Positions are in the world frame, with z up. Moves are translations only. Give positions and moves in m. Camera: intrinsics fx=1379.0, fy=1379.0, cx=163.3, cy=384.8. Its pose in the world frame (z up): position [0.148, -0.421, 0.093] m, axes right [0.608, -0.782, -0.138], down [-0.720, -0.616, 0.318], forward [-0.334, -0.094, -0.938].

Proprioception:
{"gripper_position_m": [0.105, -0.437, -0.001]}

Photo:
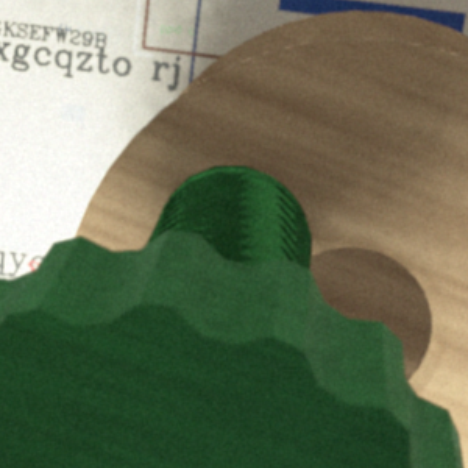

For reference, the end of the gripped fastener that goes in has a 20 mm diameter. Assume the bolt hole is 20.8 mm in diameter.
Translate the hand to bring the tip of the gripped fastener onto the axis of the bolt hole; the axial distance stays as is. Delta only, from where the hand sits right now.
[0.000, -0.019, 0.000]
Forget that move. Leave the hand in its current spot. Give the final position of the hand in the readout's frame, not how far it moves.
[0.105, -0.437, -0.001]
